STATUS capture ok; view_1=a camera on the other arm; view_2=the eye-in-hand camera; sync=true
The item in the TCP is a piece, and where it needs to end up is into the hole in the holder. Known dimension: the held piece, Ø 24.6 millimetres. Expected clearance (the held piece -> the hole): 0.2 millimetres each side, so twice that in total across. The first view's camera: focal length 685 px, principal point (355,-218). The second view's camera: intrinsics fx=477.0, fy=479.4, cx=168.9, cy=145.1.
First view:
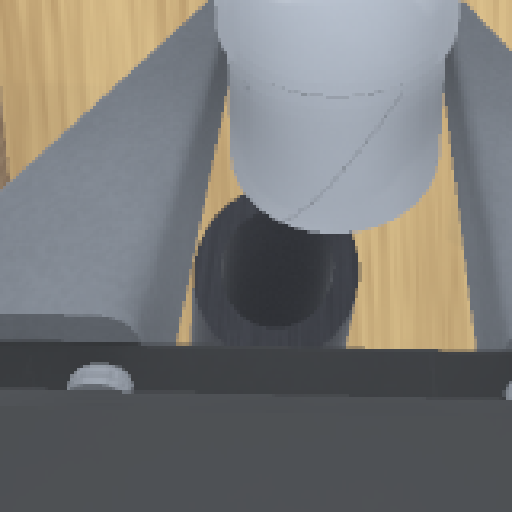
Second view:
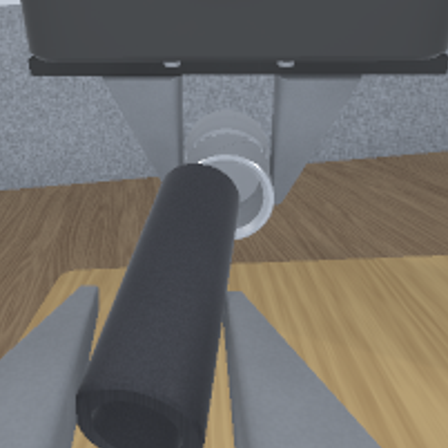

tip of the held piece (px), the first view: (278,264)
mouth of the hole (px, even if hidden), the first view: (335,144)
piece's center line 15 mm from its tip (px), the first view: (270,322)
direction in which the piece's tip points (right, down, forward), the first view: [0.12, -0.90, -0.41]
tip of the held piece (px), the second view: (199,198)
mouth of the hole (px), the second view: (226,199)
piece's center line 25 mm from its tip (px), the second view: (183,254)
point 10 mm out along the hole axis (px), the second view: (225,213)
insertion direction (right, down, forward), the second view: [0.11, -0.34, 0.93]
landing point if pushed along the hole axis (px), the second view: (201,178)
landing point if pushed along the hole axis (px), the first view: (277,183)

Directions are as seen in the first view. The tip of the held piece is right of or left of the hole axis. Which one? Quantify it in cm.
0.87 cm left

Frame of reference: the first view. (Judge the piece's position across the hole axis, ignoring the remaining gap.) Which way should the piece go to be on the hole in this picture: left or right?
right

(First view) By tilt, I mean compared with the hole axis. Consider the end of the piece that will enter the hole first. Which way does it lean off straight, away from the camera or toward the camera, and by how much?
Toward the camera, 10°

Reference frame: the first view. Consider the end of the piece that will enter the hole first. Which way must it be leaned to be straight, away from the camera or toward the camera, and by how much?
Away from the camera, 10°

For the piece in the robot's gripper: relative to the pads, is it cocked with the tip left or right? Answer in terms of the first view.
right

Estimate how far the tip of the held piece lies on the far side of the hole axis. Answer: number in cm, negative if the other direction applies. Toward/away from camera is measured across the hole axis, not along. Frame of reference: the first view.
-0.69

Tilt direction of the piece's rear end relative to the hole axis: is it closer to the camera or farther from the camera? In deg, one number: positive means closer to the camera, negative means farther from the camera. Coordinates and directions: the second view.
-10

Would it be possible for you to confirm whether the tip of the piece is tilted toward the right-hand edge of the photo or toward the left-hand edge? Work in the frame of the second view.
It is tilted toward the right-hand edge.

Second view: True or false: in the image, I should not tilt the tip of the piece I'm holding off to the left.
False
